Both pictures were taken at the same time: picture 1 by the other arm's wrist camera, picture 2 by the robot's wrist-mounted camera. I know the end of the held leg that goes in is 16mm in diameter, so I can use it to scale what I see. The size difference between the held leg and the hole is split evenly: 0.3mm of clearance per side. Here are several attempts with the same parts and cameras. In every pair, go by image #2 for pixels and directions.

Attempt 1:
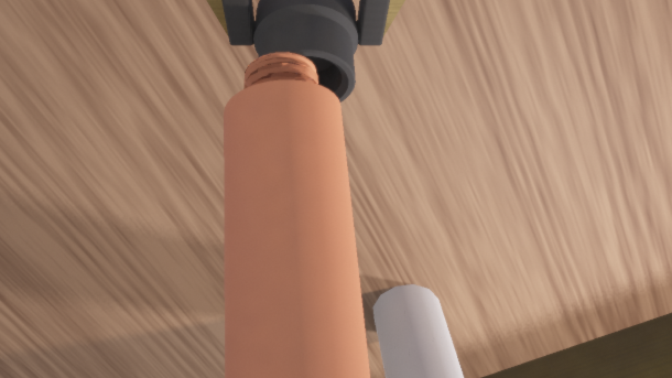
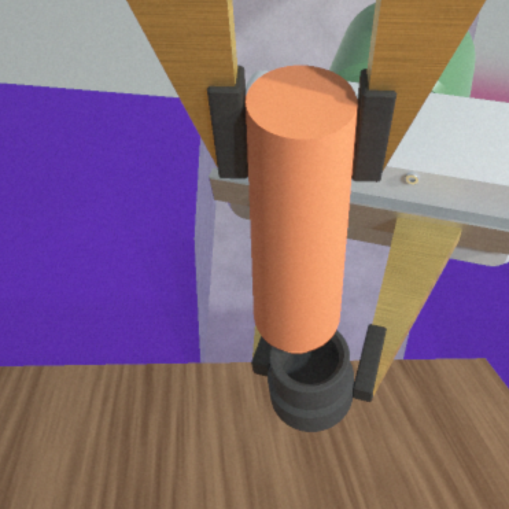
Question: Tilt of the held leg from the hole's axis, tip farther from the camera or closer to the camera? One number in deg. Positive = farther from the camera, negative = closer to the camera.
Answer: 5
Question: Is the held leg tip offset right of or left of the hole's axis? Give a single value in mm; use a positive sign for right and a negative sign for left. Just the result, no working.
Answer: -3.1
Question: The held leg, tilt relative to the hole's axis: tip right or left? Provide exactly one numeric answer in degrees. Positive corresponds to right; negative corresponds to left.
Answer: -3
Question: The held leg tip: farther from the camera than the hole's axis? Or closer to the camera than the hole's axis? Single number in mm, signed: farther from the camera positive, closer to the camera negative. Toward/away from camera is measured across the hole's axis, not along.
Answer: 7.4
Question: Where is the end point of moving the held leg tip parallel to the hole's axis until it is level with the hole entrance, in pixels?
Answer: (296, 332)

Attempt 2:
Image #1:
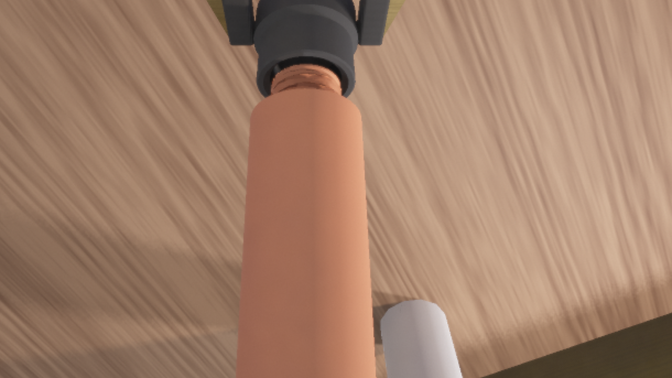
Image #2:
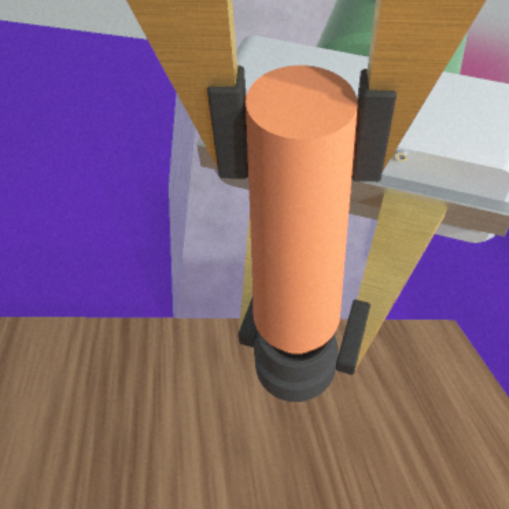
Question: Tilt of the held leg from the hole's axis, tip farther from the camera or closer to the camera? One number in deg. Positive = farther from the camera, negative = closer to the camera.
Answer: 0
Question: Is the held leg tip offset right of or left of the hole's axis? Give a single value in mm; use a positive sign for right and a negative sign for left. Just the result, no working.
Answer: 0.0
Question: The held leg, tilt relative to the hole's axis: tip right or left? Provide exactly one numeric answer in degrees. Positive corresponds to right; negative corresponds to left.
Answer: 0
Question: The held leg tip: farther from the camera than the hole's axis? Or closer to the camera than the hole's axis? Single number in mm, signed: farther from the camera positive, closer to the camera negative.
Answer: 0.0
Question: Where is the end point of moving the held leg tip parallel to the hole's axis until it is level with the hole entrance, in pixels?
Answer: (296, 329)

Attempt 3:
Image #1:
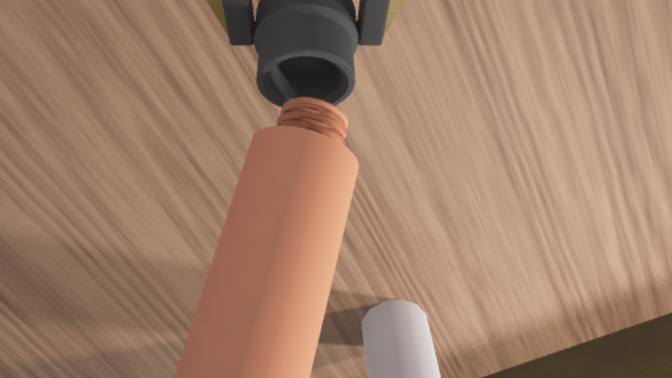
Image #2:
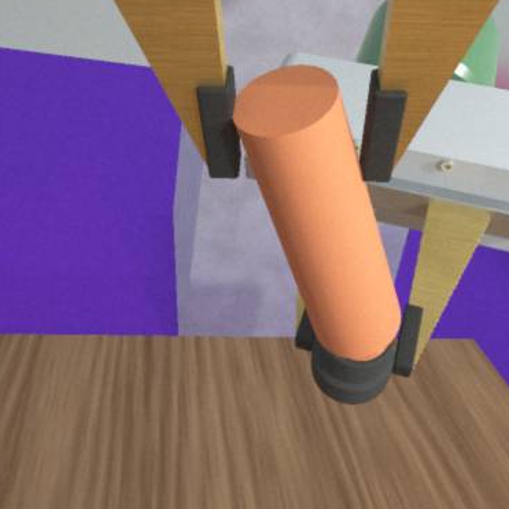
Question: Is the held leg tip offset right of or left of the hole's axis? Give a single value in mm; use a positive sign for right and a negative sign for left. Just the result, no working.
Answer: 1.9
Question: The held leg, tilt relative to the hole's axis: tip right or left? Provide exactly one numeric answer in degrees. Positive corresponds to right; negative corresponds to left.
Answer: 14
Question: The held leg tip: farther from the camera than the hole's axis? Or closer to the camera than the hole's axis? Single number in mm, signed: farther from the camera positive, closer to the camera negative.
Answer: -4.6
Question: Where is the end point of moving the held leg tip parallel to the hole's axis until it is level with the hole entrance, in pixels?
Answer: (360, 345)

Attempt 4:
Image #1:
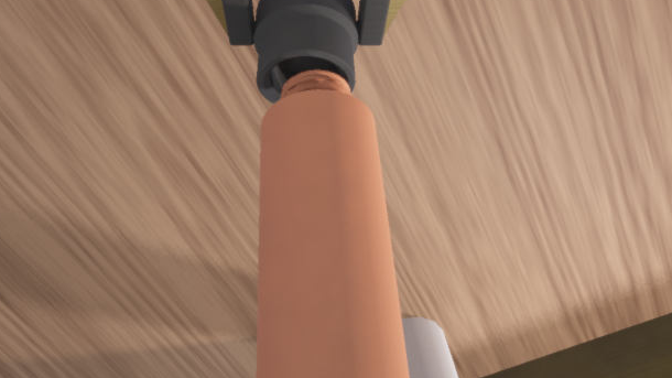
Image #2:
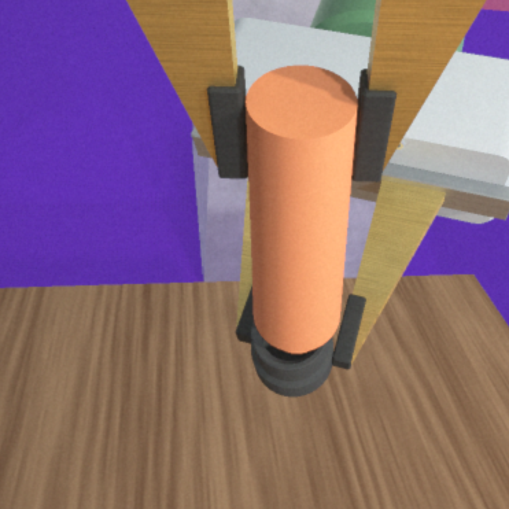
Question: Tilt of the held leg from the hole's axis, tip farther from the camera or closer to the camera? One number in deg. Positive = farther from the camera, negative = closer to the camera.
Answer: -5
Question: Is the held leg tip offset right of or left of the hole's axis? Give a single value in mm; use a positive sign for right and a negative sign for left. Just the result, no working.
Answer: 2.1
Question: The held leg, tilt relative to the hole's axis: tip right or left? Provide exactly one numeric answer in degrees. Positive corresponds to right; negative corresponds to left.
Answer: -4
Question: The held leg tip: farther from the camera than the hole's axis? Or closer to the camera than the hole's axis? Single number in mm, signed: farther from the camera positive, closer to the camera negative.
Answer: -0.7
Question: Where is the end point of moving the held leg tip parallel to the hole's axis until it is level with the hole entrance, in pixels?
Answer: (297, 332)

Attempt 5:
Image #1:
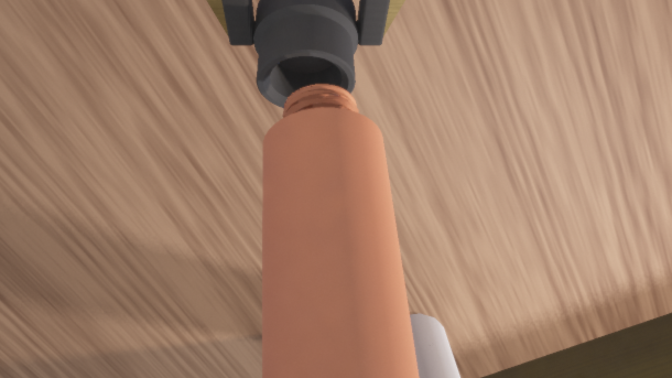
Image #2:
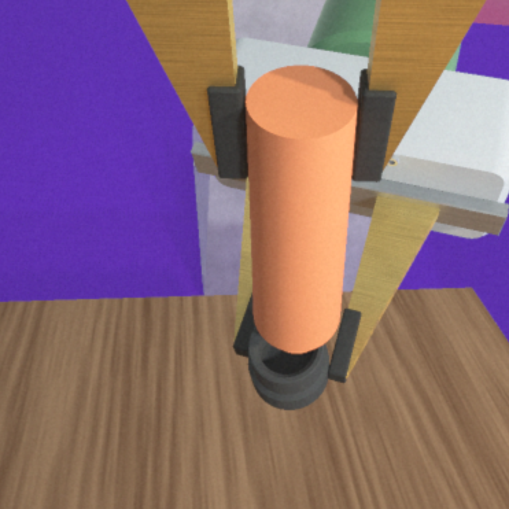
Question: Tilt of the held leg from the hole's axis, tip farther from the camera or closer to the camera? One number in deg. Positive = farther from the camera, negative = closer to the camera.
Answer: -4
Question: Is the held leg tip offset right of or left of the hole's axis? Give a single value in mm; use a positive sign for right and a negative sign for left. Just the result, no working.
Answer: 3.7
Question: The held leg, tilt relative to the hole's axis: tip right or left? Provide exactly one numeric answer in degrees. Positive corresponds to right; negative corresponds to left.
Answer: -4
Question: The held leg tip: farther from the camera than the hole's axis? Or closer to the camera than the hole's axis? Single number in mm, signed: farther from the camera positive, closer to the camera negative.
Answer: 1.0
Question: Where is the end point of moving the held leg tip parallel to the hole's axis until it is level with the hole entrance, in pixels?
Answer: (297, 340)
